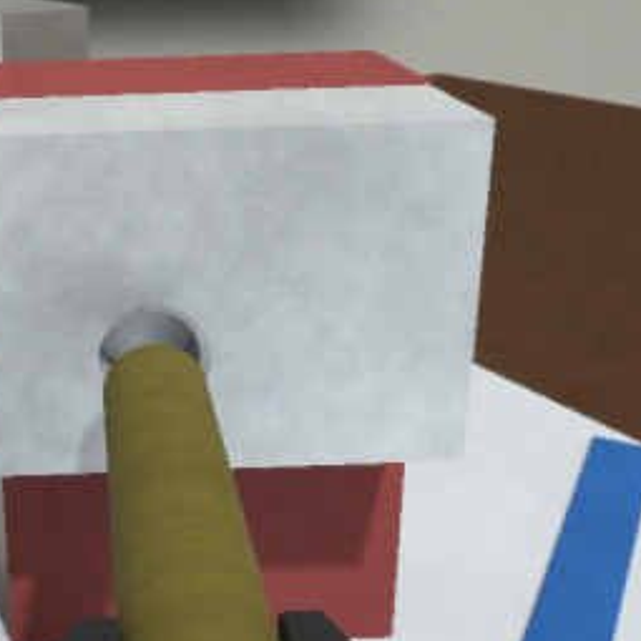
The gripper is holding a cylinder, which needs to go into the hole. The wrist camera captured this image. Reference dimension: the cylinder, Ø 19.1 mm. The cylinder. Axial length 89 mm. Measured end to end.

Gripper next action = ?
It's lined up and straight, so slide it straight in.
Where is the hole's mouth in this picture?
(150, 362)
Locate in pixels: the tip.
(155, 392)
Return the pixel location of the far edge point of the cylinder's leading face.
(163, 438)
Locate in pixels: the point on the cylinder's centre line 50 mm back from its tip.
(181, 551)
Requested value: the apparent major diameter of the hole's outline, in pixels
103 px
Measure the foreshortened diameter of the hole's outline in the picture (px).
94 px
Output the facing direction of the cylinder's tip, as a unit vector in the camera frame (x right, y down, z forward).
[-0.01, -0.31, 0.95]
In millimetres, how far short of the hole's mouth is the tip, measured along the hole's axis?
13.4 mm
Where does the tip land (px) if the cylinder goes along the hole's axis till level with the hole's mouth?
(149, 361)
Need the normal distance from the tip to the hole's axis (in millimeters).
0.1 mm
